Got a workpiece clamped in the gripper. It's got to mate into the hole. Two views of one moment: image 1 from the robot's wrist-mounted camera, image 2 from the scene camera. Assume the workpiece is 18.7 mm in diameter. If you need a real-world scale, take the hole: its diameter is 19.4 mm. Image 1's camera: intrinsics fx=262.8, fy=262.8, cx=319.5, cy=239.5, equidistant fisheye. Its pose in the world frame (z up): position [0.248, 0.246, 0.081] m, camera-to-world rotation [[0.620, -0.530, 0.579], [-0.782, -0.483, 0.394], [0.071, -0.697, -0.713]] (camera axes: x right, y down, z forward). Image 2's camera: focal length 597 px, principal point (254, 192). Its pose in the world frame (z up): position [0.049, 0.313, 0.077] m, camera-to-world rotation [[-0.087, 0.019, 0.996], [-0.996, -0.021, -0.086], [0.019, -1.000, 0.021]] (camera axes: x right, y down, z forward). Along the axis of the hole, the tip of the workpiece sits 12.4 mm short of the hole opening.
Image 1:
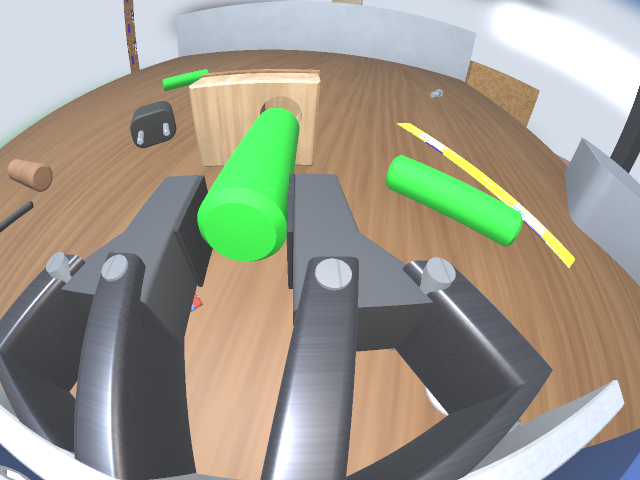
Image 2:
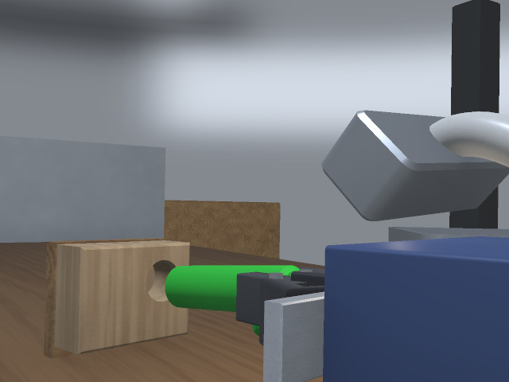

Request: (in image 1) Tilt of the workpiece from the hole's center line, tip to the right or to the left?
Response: right
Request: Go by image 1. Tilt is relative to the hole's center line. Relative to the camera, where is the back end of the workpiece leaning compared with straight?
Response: Toward the camera
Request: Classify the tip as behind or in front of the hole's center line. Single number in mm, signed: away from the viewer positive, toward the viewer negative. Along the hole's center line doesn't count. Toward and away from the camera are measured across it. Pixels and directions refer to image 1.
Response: +1
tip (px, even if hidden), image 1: (277, 128)
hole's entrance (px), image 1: (280, 116)
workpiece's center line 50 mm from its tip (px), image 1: (255, 184)
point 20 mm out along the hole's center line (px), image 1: (277, 132)
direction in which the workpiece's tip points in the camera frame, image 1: [-0.03, -0.65, 0.76]
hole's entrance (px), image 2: (163, 280)
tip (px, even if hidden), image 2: (179, 286)
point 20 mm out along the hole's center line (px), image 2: (191, 285)
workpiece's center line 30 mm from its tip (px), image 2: (223, 288)
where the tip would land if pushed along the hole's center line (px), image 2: (162, 283)
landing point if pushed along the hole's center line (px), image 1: (279, 118)
